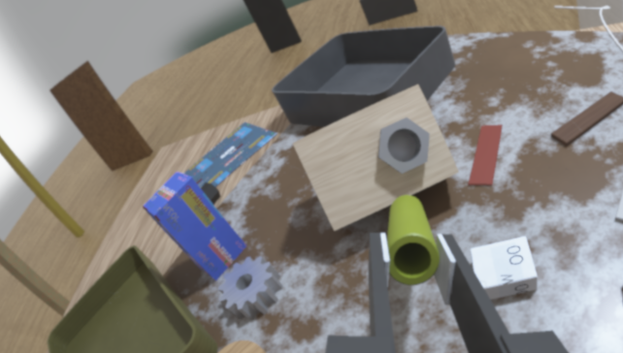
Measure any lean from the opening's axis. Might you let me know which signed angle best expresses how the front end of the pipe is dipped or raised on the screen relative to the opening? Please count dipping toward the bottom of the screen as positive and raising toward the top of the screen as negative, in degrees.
-3°

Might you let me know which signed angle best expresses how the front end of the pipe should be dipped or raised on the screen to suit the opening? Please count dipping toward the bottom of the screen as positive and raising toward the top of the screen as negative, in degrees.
+3°

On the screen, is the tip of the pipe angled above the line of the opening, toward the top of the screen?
Yes

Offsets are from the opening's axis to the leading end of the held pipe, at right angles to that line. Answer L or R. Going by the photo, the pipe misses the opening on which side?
R

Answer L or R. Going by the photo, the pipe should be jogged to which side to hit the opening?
L

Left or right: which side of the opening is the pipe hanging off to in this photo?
right

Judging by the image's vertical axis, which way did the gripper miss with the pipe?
Down

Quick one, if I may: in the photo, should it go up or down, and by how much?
Up, 41 mm

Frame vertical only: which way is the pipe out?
Toward the bottom

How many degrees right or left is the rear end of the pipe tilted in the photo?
5° left.

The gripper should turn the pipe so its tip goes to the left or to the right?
So the tip goes to the left.
